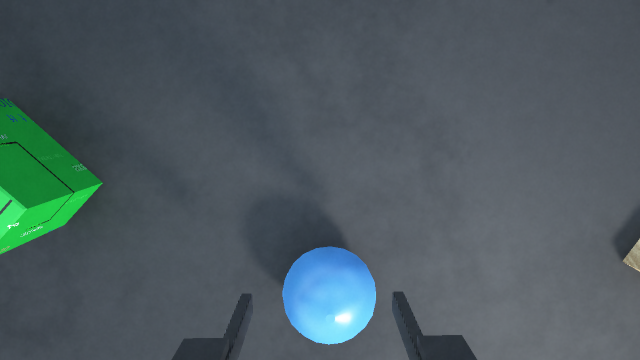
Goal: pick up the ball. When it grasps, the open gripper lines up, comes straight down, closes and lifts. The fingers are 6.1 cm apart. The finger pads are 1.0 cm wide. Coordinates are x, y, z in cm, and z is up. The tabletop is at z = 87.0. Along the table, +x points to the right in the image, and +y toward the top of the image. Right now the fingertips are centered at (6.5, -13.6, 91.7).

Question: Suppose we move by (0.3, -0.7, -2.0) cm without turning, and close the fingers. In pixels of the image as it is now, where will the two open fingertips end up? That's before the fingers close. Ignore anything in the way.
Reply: (265, 296) and (389, 294)

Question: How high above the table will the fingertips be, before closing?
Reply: 2.7 cm

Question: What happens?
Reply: It's held firmly, and lifts cleanly.
